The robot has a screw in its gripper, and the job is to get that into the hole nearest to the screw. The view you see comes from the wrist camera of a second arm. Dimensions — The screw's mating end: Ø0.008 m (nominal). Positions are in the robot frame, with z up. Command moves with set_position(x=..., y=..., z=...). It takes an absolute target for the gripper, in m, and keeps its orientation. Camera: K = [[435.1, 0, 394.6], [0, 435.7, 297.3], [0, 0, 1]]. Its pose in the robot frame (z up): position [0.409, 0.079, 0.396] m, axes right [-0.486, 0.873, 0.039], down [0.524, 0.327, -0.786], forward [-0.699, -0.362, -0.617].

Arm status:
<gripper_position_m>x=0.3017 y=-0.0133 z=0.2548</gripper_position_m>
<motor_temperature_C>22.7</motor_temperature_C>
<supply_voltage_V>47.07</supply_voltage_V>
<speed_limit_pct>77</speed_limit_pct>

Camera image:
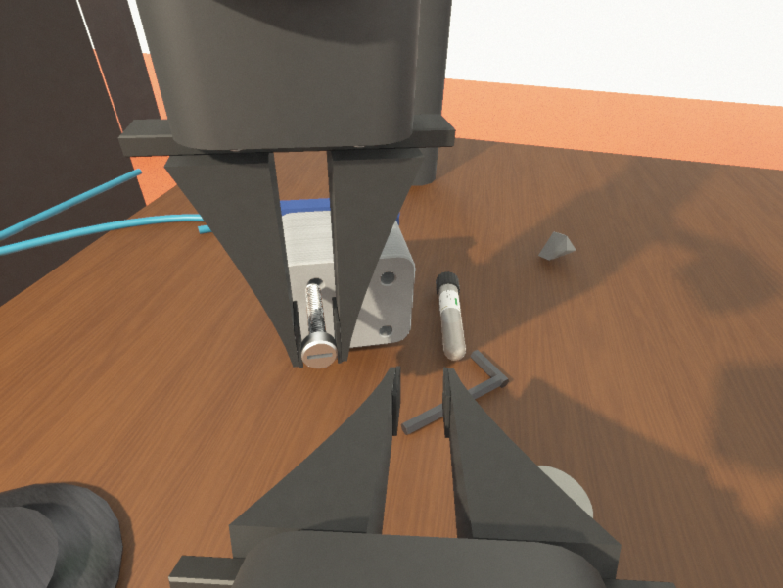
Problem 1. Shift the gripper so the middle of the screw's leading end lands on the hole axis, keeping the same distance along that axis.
set_position(x=0.3005, y=-0.0119, z=0.2540)
